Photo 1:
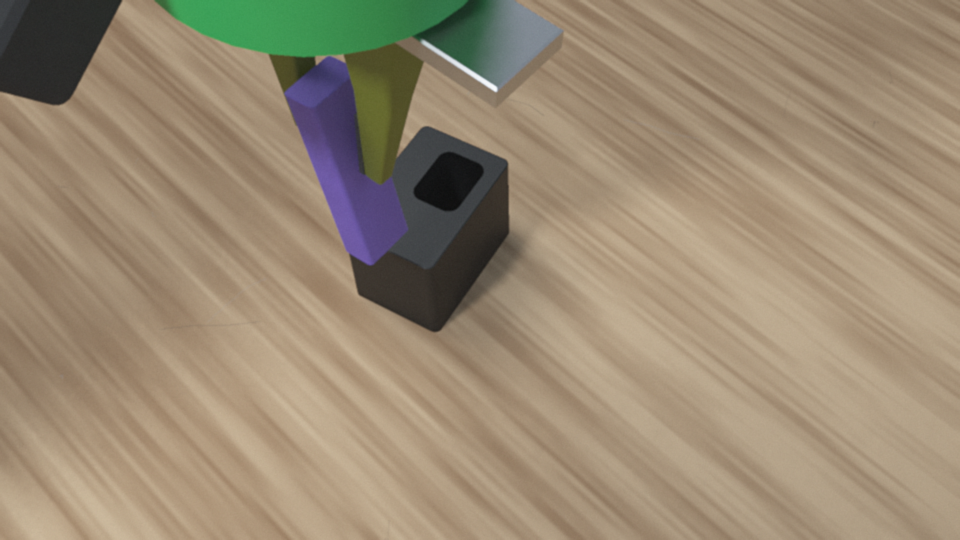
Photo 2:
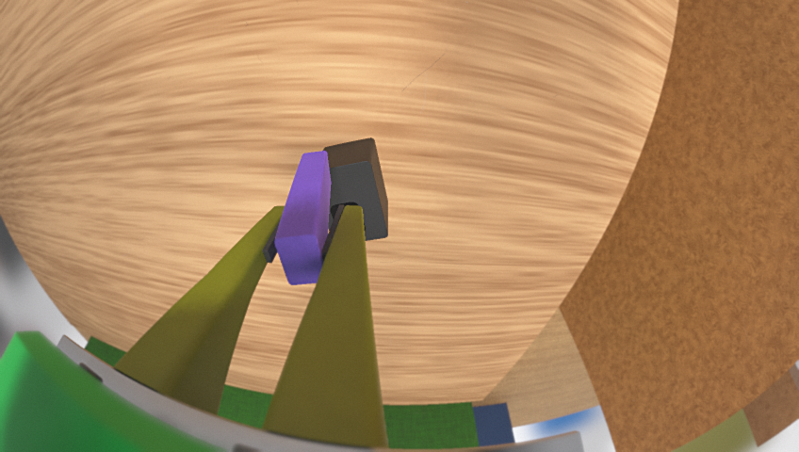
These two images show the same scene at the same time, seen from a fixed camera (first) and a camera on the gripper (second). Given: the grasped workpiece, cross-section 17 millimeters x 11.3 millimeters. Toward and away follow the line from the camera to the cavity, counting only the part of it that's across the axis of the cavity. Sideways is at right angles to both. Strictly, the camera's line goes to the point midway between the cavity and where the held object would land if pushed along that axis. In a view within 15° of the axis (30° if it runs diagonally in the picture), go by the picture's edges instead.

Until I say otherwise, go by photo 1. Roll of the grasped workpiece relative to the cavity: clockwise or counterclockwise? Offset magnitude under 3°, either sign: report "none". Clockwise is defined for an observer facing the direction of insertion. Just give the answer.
Clockwise
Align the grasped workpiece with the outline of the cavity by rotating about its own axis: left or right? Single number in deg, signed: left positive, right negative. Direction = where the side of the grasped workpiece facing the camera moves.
-9
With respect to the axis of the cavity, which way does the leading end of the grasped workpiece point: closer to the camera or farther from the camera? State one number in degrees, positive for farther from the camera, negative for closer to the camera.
-5
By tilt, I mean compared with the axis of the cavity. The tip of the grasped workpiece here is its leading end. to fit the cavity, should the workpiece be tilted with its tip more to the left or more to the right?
left
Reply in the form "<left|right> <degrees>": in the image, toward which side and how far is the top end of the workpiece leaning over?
left 7
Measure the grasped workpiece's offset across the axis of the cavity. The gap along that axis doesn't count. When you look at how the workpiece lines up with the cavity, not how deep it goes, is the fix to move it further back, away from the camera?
Yes
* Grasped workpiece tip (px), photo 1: (377, 239)
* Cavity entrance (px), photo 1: (448, 181)
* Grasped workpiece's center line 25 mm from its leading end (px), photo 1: (356, 182)
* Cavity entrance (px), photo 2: (348, 219)
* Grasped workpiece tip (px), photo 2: (316, 169)
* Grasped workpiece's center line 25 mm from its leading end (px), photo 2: (311, 195)
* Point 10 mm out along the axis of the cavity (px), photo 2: (346, 230)
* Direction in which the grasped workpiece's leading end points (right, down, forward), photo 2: [-0.18, -0.56, 0.80]
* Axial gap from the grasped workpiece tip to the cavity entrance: 18.2 mm
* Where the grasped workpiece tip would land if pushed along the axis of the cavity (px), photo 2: (324, 154)
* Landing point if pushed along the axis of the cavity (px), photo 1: (383, 274)
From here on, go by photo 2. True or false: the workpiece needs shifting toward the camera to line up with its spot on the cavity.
False
